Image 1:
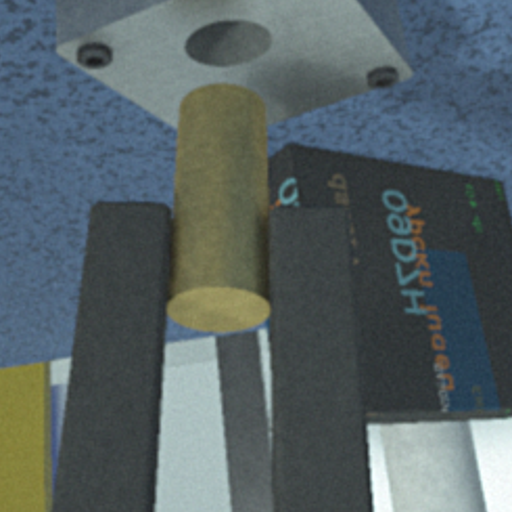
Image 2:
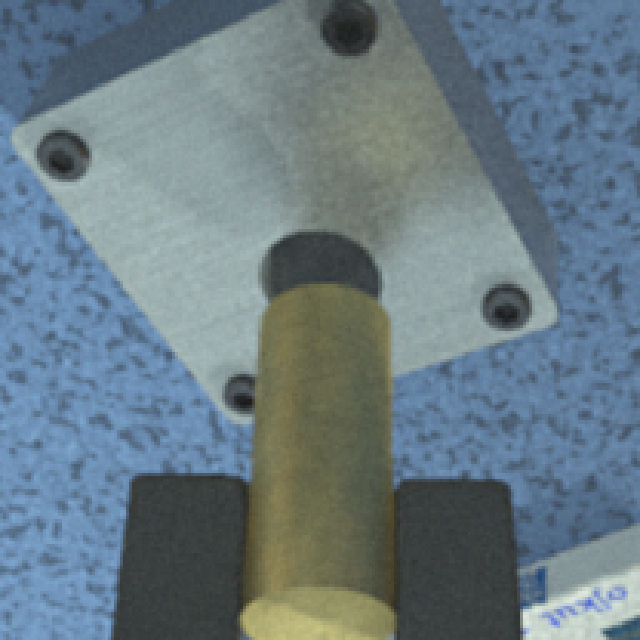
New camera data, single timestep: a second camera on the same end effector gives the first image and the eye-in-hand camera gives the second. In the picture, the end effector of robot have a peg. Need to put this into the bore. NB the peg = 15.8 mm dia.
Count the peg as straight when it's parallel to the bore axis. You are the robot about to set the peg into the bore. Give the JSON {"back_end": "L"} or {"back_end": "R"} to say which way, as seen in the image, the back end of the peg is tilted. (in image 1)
{"back_end": "L"}
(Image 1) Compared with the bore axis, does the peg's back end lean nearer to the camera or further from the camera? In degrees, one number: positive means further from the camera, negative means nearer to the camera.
-12
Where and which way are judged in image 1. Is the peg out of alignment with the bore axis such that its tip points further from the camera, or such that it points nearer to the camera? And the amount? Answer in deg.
12 deg further
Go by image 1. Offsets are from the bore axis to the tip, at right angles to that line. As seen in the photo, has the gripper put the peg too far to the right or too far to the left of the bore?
It has put it too far to the left.
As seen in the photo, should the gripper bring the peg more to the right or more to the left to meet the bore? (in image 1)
It should bring it more to the right.
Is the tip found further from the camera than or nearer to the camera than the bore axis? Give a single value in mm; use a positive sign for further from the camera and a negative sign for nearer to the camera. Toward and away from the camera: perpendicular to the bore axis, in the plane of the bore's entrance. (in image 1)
2.6
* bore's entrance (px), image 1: (228, 44)
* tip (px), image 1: (222, 111)
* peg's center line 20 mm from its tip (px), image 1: (220, 206)
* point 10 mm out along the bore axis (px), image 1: (234, 92)
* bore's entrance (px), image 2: (320, 281)
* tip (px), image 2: (325, 327)
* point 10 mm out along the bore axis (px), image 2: (309, 331)
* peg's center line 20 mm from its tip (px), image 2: (322, 468)
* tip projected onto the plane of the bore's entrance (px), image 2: (337, 265)
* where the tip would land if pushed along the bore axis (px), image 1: (216, 53)
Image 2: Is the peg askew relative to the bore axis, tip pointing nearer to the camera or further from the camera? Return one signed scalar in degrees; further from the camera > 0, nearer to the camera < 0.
-10
